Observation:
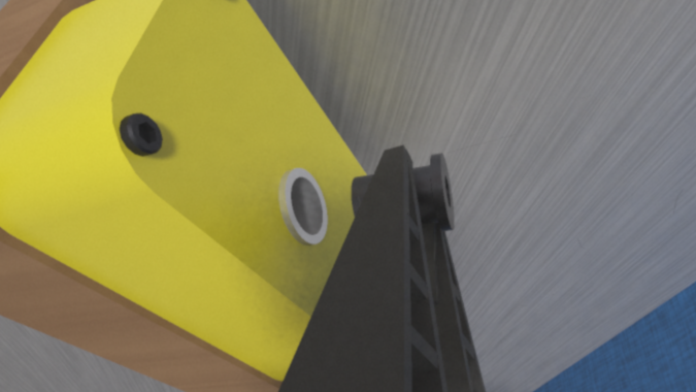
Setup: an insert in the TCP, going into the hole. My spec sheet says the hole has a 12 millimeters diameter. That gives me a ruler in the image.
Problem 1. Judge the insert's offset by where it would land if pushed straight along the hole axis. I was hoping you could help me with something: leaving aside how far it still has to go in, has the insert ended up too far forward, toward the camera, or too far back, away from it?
back
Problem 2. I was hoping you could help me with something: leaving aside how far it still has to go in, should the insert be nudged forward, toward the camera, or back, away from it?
forward
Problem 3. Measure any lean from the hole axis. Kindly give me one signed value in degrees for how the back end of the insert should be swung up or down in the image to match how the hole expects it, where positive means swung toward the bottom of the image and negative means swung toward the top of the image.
-4.9°
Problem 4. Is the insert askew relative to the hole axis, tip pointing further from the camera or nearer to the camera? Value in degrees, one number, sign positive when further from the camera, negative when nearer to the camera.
-6.5
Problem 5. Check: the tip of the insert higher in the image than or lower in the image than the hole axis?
lower
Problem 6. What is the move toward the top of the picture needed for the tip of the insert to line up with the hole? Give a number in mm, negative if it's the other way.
+2
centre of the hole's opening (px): [307, 205]
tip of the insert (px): [360, 204]
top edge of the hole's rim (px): [300, 176]
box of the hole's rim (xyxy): [290, 176, 322, 234]
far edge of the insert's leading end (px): [367, 202]
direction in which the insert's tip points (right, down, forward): [-0.98, 0.14, 0.17]
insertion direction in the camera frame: [-0.94, 0.21, 0.29]
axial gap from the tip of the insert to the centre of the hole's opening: 10 mm
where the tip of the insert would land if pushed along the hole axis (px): [315, 215]
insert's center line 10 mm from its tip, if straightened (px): [406, 193]
